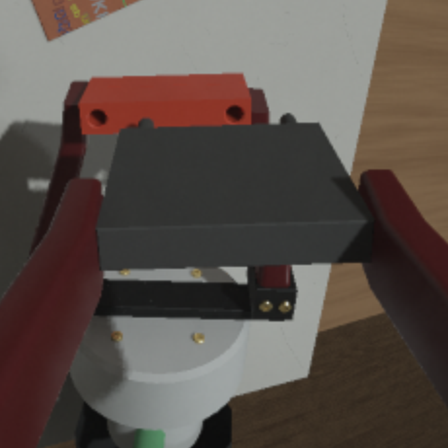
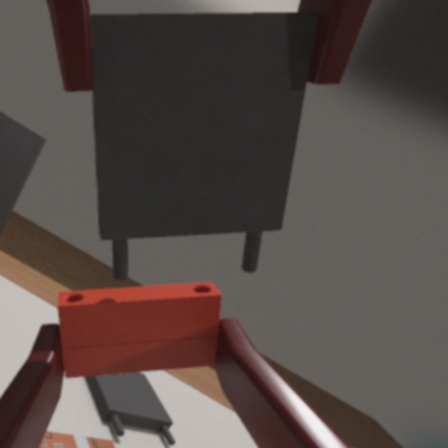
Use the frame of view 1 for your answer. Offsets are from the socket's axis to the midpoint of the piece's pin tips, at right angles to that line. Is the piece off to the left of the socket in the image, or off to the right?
It's off to the right.
